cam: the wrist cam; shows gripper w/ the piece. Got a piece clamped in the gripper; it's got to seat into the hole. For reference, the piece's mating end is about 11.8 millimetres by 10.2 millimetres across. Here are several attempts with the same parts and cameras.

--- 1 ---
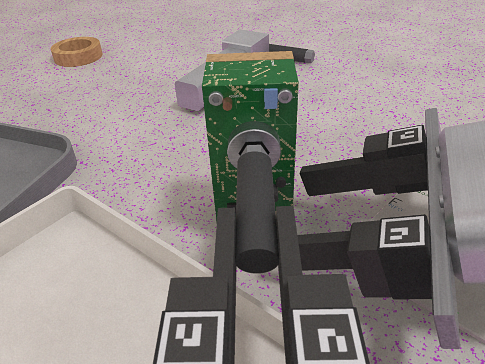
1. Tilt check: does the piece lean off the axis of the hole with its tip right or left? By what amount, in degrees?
0°
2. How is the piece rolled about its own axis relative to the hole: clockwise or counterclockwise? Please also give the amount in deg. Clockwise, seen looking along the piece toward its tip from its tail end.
0°
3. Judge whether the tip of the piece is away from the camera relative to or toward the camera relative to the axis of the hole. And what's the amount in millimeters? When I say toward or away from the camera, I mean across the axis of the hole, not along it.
0.0 mm
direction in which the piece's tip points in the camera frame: [0.01, -0.63, 0.78]

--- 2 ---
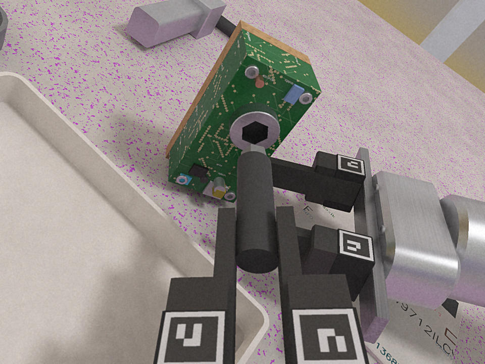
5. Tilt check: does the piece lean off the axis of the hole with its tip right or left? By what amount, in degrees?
right, 4°
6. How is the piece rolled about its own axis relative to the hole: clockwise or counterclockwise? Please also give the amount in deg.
counterclockwise, 15°
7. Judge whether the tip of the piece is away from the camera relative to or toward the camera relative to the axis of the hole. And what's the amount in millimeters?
toward, 0.7 mm
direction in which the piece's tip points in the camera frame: [0.01, -0.63, 0.78]
